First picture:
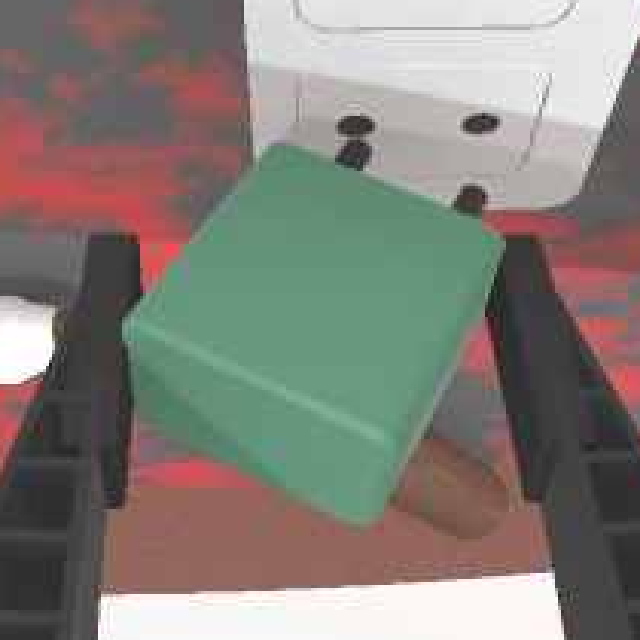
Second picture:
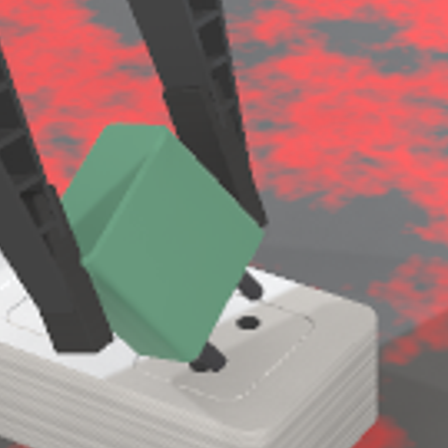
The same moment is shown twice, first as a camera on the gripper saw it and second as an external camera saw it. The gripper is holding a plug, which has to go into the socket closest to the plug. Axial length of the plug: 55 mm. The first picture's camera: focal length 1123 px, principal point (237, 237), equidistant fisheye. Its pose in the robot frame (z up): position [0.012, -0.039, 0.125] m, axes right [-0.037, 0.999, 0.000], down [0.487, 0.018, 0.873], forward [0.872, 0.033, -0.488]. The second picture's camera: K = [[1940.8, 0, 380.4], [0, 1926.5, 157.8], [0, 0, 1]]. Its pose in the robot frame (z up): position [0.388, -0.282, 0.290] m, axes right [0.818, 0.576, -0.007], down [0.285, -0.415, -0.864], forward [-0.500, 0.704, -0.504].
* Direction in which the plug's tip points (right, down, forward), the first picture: [0.47, -0.60, 0.65]
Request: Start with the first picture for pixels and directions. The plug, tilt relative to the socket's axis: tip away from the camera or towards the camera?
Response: Away
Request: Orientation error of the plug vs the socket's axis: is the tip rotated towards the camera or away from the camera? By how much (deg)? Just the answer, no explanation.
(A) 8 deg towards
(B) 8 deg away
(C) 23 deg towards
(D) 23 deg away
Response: D
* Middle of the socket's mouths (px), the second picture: (225, 343)
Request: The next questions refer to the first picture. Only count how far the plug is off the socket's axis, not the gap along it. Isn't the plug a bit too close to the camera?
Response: No
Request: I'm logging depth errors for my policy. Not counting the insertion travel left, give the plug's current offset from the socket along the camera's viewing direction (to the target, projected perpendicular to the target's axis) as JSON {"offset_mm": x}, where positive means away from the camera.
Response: {"offset_mm": 4.0}
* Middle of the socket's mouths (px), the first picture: (418, 125)
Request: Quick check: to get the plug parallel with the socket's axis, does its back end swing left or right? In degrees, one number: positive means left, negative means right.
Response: -24
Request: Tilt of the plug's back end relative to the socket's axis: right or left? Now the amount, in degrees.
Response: Left, 24 deg
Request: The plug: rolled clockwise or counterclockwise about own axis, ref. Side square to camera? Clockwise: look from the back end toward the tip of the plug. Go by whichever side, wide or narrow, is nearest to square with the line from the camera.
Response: Counterclockwise
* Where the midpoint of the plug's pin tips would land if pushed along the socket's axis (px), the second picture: (239, 349)
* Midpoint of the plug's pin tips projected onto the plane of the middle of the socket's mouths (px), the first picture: (414, 140)
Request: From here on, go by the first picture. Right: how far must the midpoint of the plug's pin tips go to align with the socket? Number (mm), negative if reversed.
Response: 0.9
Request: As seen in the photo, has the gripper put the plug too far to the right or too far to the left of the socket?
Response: It has put it too far to the left.
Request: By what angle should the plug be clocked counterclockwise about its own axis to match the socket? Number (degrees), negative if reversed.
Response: 3
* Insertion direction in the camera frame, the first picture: [0.00, -0.87, 0.49]
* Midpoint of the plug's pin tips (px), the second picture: (238, 329)
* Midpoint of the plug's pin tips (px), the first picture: (417, 171)
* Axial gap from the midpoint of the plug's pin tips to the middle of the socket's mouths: 5.6 mm
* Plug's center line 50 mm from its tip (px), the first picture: (265, 402)
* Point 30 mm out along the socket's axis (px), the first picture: (436, 305)
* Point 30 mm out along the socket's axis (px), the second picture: (219, 234)
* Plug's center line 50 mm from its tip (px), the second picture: (110, 202)
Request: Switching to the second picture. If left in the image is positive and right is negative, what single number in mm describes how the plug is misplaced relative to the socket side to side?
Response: -3.1 mm
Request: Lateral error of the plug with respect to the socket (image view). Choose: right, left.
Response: Right
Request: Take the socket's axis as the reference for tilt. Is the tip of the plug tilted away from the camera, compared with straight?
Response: Yes
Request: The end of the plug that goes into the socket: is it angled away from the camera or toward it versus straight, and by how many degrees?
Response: Away from the camera, 13°
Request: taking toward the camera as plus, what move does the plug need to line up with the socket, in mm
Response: -2.7 mm
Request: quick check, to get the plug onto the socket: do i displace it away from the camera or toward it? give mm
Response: away from the camera, 2.7 mm
